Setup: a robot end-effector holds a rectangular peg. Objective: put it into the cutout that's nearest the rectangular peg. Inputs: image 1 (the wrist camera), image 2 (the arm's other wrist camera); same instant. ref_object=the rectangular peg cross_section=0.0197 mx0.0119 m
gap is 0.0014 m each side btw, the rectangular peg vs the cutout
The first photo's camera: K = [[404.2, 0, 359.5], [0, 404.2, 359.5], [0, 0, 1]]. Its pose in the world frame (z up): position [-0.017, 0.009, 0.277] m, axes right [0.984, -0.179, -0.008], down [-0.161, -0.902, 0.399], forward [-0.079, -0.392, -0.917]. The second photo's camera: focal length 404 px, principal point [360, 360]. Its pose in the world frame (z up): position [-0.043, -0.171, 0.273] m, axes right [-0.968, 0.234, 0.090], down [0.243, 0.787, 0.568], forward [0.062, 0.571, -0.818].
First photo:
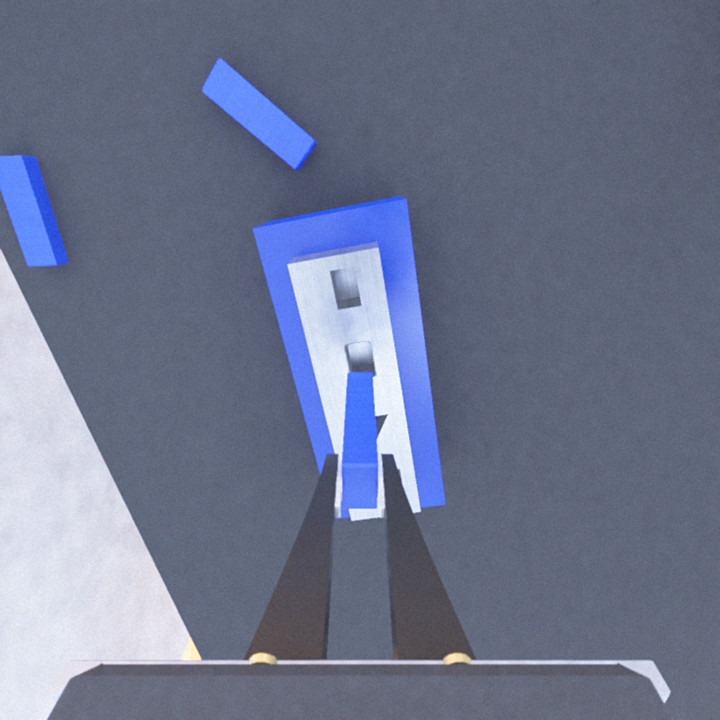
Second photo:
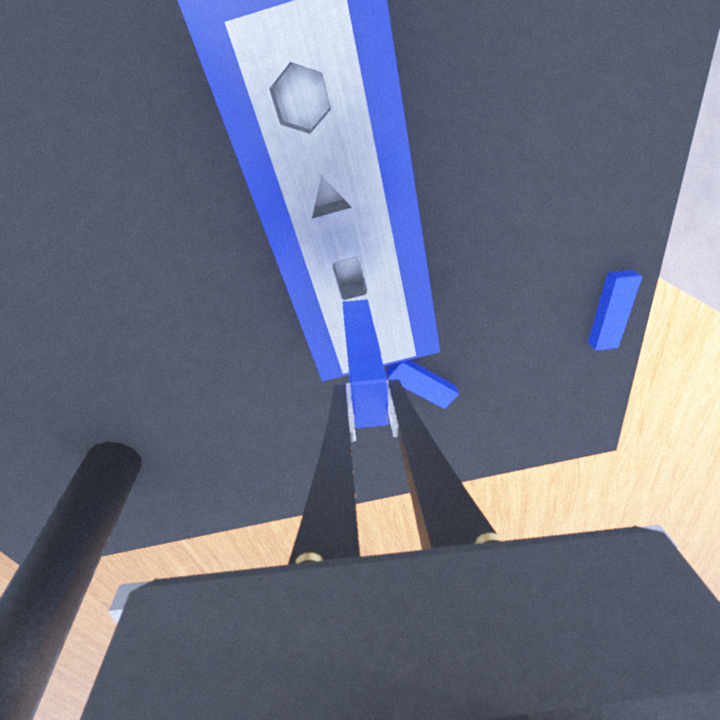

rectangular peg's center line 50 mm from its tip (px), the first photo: [359, 459]
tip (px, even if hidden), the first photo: [359, 390]
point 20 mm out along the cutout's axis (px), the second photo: [353, 296]
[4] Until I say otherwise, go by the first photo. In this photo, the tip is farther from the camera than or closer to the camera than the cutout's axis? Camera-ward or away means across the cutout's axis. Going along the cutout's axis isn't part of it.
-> closer
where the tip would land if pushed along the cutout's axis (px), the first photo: [360, 357]
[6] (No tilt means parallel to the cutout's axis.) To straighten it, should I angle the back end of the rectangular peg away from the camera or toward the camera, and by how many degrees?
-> Toward the camera, 2 degrees
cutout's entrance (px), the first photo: [360, 361]
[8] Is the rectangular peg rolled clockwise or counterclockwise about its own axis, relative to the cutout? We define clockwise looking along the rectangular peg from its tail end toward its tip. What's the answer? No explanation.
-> clockwise
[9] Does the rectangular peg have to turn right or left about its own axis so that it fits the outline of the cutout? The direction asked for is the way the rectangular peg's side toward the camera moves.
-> left
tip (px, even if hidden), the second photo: [356, 318]
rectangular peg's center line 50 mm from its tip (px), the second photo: [366, 380]
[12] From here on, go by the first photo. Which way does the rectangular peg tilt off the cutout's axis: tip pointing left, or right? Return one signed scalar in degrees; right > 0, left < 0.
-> -1
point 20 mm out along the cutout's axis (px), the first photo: [360, 377]
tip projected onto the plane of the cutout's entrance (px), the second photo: [350, 284]
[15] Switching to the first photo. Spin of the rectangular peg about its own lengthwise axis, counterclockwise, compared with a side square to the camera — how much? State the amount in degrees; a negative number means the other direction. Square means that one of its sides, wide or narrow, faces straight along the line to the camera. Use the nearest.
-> 0
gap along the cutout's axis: 39 mm
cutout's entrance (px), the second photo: [350, 280]
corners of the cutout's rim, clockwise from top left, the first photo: [343, 345], [369, 341], [376, 377], [351, 381]
